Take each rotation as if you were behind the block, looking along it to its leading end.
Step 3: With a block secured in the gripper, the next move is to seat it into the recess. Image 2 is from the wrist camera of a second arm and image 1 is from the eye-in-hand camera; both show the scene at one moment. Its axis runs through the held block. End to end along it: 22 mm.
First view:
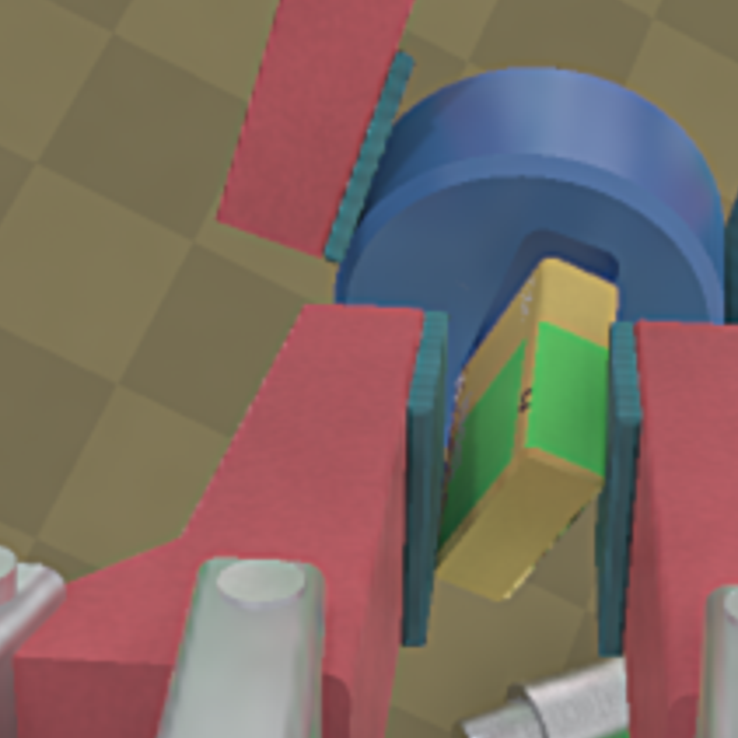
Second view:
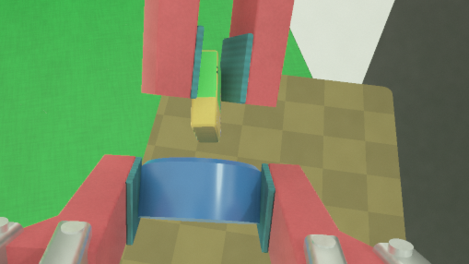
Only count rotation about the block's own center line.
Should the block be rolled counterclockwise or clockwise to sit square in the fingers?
Counterclockwise
